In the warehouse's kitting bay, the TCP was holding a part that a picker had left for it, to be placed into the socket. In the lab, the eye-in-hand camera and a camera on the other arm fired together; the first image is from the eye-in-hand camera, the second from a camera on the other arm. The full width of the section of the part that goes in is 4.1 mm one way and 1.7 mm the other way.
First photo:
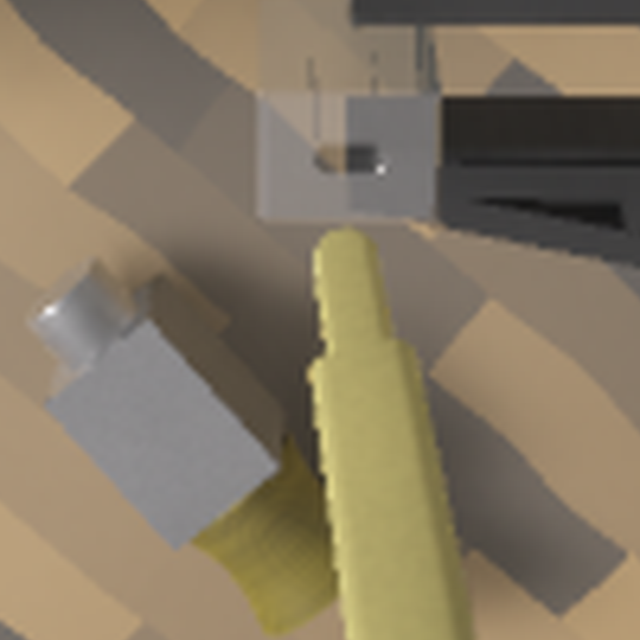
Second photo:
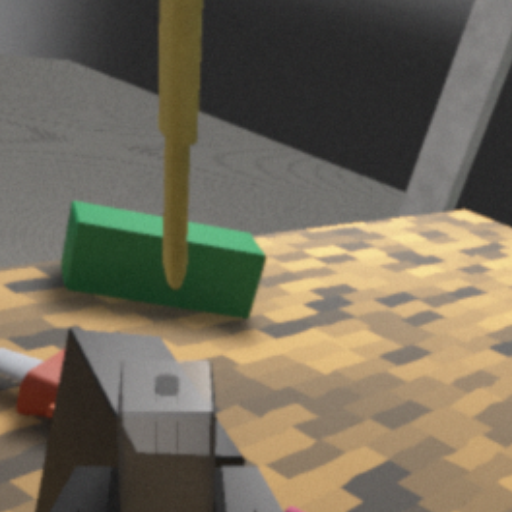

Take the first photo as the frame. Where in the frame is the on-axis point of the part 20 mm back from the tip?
(374, 427)
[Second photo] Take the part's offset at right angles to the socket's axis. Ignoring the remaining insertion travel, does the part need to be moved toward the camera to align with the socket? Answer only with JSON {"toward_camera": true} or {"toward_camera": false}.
{"toward_camera": true}
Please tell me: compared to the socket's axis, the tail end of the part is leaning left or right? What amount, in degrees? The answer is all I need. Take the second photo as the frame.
1° right
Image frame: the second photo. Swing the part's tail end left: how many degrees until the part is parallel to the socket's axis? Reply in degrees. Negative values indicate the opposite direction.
+1
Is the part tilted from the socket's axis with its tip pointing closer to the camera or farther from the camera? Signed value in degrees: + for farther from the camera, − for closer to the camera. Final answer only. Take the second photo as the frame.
+3
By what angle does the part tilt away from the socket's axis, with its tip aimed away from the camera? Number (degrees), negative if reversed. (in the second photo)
+3
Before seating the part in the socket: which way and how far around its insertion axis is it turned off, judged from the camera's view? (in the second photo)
counterclockwise 13°
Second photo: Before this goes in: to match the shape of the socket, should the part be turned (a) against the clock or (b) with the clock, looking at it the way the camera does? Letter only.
b
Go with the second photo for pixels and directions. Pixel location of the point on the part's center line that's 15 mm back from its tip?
(177, 124)
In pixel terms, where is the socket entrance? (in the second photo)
(166, 384)
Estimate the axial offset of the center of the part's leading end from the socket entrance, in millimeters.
11
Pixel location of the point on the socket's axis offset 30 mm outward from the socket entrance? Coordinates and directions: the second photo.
(166, 69)
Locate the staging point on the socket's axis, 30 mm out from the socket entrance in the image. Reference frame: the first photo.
(372, 437)
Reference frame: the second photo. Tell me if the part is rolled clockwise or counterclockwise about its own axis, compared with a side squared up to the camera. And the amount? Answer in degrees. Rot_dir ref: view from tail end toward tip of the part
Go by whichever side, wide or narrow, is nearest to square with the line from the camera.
14° counterclockwise
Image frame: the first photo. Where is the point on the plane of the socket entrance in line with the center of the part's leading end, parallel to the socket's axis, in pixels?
(335, 150)
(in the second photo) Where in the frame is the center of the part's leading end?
(174, 284)
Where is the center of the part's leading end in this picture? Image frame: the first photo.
(341, 235)
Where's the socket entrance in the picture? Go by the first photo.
(350, 159)
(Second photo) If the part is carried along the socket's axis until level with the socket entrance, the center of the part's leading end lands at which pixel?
(173, 380)
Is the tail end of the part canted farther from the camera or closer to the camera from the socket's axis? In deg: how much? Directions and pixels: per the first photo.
1° closer
